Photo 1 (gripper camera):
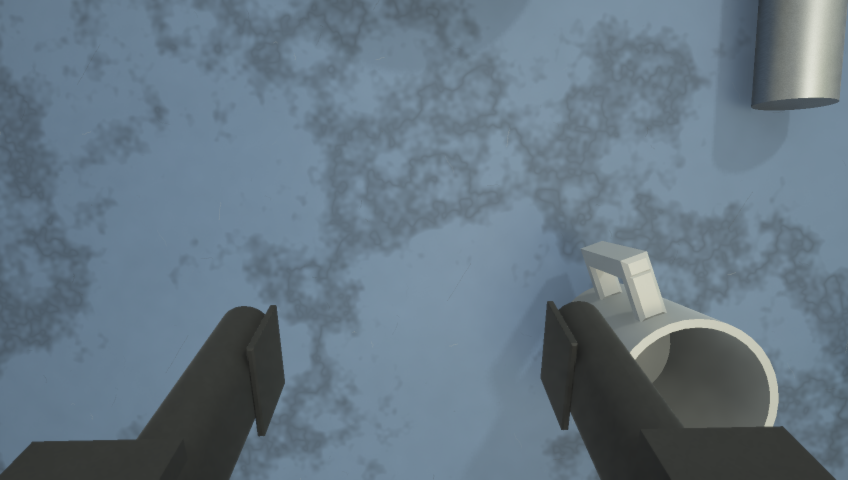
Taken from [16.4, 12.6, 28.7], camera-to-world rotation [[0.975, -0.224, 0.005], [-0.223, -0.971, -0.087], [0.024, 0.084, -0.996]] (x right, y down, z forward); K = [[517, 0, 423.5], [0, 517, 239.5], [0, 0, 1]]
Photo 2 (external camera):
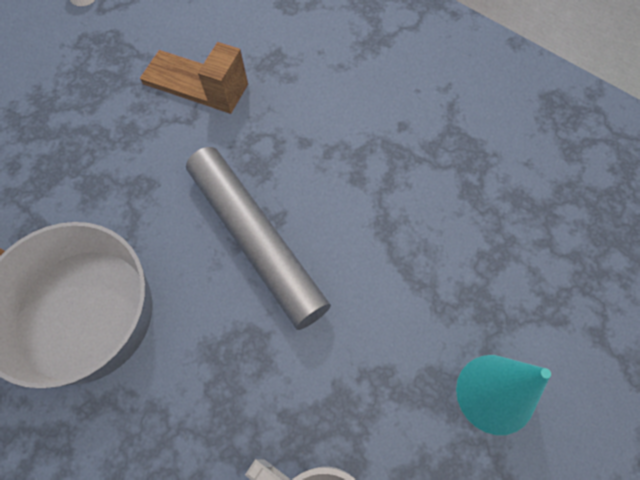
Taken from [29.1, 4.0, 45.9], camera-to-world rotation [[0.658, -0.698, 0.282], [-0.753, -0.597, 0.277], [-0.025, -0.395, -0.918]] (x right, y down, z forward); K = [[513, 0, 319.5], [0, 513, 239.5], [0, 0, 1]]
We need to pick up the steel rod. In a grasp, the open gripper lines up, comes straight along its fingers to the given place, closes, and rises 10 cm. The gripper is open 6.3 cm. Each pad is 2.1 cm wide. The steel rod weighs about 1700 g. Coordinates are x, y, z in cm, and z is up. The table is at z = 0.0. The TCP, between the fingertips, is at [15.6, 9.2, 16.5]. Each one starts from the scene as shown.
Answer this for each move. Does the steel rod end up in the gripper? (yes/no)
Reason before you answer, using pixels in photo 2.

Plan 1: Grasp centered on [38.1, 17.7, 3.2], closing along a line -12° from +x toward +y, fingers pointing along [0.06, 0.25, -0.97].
Open fingertips: [253, 287] and [311, 247]
Their height above the table: 3.2 cm
Way in: clear.
The fingers overlap it by 0.8 cm from their tips.
They meet a corner or a slope.
That's too steep for friction to hold.
Answer: no

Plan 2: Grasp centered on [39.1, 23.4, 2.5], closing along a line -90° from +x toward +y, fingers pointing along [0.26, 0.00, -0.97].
Open fingertips: [221, 205] and [269, 245]
Their height above the table: 2.5 cm
Way in: a finger hits the steel rod at [269, 257].
Answer: no
